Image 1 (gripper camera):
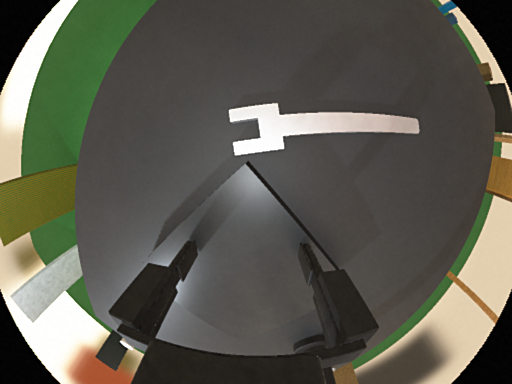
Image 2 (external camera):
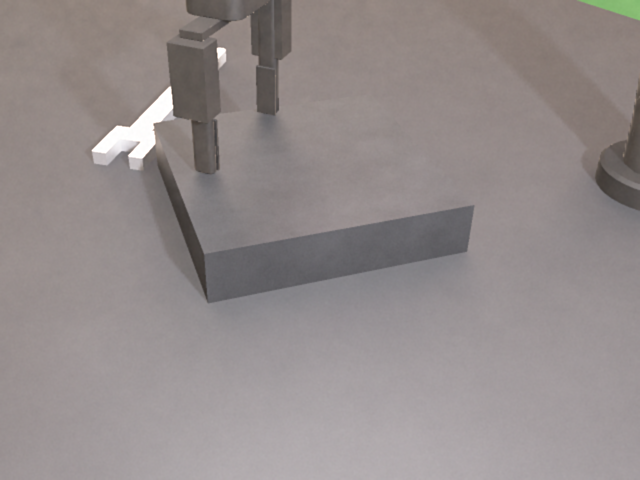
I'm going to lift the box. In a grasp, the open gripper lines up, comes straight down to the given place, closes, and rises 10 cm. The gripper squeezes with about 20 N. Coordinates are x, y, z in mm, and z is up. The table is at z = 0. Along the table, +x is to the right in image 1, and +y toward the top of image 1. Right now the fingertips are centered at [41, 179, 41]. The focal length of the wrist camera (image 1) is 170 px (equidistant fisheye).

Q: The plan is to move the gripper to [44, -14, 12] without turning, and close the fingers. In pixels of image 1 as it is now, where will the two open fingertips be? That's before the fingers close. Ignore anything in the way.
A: [225, 328] and [281, 329]

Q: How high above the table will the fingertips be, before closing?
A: 12 mm

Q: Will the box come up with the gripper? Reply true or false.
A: false
